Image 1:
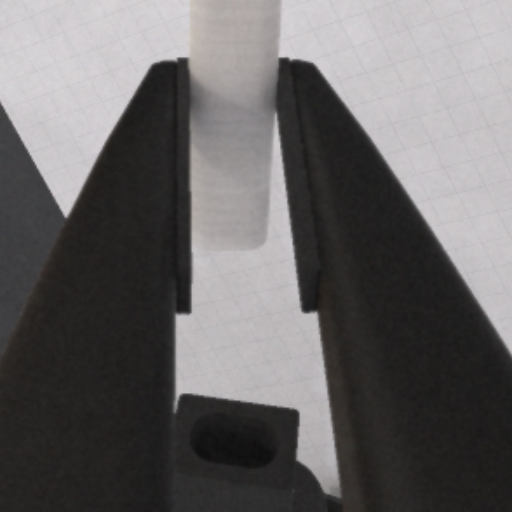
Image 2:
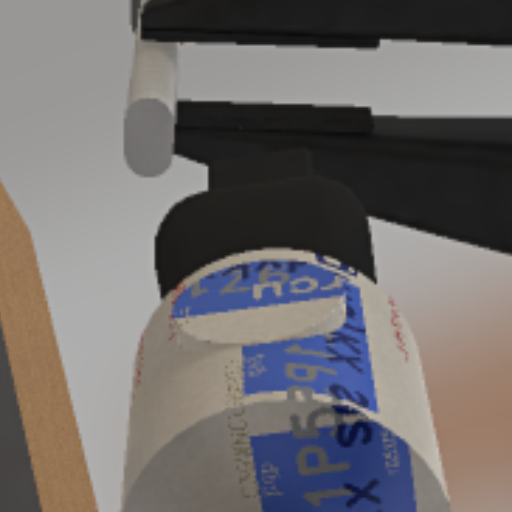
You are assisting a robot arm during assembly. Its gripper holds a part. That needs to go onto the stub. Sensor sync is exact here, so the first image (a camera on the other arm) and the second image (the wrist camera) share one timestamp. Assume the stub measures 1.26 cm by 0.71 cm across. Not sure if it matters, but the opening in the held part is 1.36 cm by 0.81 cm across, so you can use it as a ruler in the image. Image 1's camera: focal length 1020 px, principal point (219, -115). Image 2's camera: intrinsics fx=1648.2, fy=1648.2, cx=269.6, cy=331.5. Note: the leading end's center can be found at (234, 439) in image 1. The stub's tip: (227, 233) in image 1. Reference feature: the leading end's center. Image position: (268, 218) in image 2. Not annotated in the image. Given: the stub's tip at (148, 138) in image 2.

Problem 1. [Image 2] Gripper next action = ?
Twist the part 10° clockwise, as seen from its tail end. Move the part 17 mm left and 1 mm toward the camera. Then slide it straight on.
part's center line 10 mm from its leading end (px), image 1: (232, 481)
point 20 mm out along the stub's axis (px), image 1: (224, 323)
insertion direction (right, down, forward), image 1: [0.02, -0.89, -0.45]
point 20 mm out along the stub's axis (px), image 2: (142, 194)
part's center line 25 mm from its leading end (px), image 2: (273, 306)
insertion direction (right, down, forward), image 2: [-0.02, -0.49, 0.87]
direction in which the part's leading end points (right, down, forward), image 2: [-0.02, -0.49, 0.87]
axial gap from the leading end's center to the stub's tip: 25 mm
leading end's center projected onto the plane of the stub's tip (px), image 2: (264, 146)
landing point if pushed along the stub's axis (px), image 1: (239, 325)
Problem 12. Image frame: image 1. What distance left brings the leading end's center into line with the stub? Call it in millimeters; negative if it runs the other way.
2
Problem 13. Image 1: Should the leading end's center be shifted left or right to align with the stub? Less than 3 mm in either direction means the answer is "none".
none
